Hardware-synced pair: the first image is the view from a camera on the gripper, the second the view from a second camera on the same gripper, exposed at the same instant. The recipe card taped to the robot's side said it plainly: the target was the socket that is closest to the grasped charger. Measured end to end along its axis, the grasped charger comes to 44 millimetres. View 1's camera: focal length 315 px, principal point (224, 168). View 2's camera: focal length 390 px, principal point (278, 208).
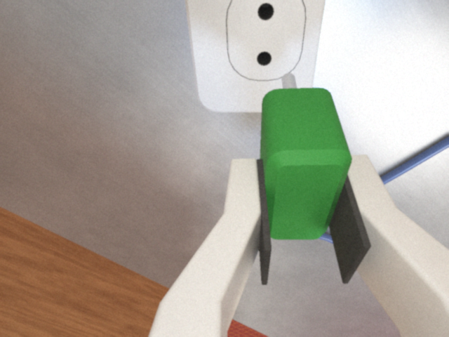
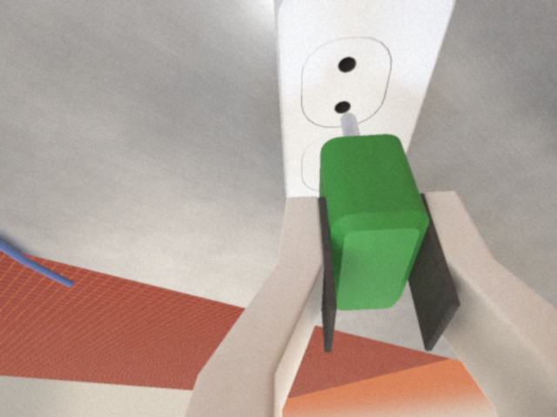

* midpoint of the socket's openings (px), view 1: (264, 36)
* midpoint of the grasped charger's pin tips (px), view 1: (285, 102)
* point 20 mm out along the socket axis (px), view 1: (265, 55)
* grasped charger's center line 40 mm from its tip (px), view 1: (299, 195)
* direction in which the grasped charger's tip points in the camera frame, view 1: [0.03, -0.75, 0.66]
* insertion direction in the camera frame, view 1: [0.08, -0.67, 0.74]
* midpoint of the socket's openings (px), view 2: (344, 87)
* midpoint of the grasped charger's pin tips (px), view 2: (345, 145)
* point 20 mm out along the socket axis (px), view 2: (354, 125)
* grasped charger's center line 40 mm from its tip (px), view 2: (369, 260)
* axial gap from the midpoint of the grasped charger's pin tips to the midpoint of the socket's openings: 37.0 mm
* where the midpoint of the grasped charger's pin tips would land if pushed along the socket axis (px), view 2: (327, 66)
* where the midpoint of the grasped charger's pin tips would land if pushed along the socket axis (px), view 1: (280, 58)

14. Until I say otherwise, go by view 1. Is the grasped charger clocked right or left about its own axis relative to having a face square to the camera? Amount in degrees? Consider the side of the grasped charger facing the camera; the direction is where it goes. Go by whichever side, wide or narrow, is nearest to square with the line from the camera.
right, 12°

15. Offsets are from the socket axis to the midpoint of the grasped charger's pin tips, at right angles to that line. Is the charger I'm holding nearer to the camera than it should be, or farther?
It's farther than it should be.

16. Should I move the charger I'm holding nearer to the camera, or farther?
I should move it nearer.

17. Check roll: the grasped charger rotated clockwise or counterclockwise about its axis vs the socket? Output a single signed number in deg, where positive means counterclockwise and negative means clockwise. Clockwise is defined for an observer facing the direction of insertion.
0

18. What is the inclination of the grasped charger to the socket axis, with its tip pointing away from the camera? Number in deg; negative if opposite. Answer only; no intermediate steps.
-7

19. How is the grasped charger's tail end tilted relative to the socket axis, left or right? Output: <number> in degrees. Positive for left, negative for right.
-1
